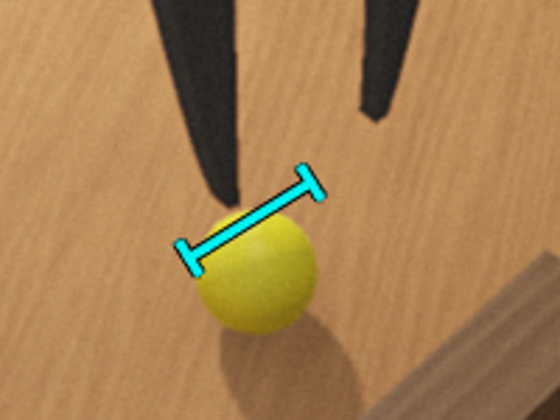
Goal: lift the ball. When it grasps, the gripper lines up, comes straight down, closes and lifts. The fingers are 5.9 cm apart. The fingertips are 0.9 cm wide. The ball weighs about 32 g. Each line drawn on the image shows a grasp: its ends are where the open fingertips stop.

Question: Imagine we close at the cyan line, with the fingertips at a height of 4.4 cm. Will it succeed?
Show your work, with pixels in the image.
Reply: Open fingertips: (189, 258) and (310, 182)
Way in: clear.
The fingers overlap it by 0.2 cm from their tips.
They meet a corner or a slope.
That's too steep for friction to hold.
Answer: No.
